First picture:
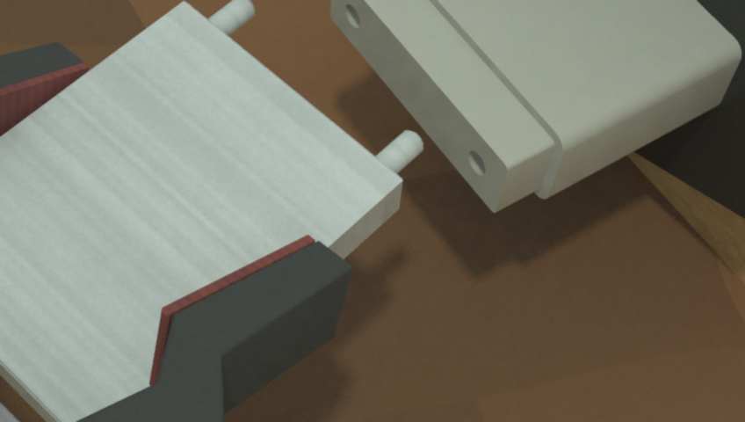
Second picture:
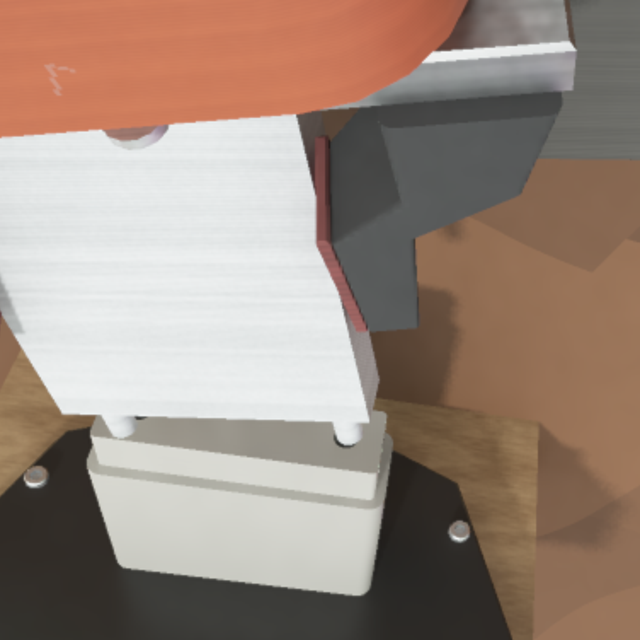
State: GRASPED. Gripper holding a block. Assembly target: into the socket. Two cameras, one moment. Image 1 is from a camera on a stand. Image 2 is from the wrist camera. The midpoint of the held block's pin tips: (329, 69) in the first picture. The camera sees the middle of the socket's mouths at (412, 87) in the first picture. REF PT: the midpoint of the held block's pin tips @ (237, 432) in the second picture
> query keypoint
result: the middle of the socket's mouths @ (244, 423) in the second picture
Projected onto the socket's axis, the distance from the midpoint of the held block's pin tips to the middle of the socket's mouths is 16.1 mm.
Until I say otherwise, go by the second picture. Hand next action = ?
Tilt the block's tail end 11.3° right and 7.5° toward the camera, pivoting on its tip. Move the block 1.3 mm right and 12.1 mm away from the camera. Then slide it straight in.

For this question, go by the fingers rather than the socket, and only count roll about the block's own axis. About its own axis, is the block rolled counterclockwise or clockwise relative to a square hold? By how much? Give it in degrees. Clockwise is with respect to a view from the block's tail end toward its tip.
Clockwise, 8.2°
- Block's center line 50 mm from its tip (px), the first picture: (88, 267)
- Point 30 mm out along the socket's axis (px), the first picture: (261, 159)
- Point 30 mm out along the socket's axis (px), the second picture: (237, 319)
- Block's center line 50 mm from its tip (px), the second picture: (133, 182)
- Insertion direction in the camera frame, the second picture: [-0.18, 0.64, 0.75]
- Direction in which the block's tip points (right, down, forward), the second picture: [0.05, 0.71, 0.70]
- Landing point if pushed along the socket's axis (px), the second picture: (240, 483)
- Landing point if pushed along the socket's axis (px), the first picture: (412, 31)

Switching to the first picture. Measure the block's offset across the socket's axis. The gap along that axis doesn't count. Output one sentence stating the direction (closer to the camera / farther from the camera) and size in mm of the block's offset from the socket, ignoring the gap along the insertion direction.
The block is 8.9 mm closer to the camera.

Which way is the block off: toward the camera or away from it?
Toward the camera, 8.9 mm.
